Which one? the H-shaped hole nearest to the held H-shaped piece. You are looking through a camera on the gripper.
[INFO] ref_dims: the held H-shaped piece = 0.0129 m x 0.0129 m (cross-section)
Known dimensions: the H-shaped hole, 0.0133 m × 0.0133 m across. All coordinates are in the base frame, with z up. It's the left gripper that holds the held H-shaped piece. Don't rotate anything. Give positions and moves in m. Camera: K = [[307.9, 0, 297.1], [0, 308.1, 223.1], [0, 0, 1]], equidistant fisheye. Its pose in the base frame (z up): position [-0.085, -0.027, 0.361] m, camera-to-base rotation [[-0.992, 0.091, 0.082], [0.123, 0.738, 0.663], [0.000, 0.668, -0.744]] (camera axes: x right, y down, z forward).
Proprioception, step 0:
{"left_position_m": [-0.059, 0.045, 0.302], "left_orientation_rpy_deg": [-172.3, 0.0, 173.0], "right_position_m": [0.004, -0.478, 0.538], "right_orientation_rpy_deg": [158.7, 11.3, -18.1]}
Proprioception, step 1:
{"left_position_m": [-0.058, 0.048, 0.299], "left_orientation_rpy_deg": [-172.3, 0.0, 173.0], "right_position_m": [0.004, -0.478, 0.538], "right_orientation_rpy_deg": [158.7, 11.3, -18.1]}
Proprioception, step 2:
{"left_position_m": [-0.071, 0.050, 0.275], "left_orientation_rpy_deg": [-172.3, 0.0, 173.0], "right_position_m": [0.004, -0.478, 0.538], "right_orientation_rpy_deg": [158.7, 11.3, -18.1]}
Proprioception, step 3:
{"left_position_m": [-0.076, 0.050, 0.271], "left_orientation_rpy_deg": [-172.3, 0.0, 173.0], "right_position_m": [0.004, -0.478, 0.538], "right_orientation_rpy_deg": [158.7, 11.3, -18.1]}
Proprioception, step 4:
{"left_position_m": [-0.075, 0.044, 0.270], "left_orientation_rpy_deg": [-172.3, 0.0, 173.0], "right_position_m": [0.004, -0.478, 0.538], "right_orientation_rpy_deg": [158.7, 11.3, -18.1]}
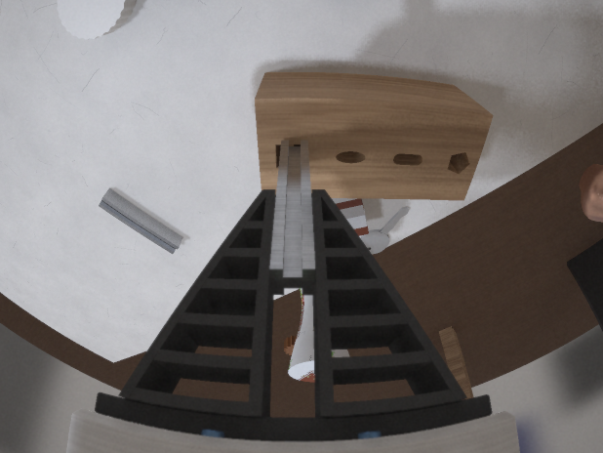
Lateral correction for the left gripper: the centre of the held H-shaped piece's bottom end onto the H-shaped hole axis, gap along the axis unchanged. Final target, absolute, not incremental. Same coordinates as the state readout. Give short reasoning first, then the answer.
Now at [-0.075, 0.044, 0.270]
Move by [0.003, 0.003, 0.000]
x: -0.075 + 0.003 = -0.072
y: 0.044 + 0.003 = 0.047
z: 0.270 + 0.000 = 0.270
Final answer: [-0.072, 0.047, 0.270]
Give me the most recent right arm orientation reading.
[158.7, 11.3, -18.1]
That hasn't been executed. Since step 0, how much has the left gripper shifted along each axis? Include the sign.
[-0.016, -0.001, -0.032]
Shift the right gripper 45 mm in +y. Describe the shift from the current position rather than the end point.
[0.000, 0.045, 0.000]
